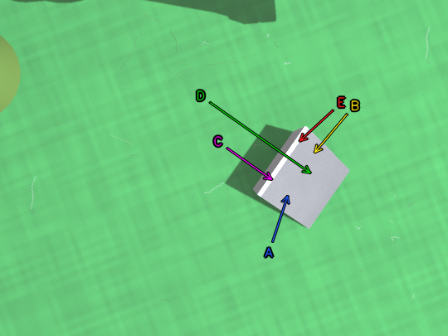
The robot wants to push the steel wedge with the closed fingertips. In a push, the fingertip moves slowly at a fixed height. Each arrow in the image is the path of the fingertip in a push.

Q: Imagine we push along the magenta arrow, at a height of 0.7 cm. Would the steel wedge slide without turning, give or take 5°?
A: No
